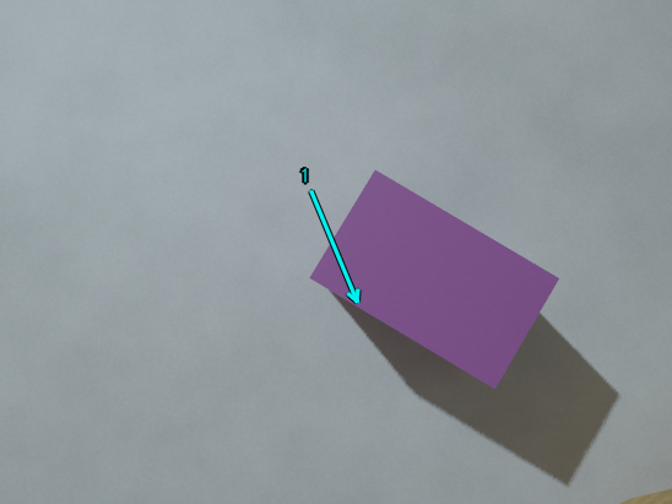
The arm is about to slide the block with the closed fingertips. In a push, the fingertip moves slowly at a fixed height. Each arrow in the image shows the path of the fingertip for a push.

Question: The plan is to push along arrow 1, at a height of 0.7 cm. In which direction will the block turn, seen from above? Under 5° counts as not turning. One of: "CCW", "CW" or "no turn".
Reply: CCW
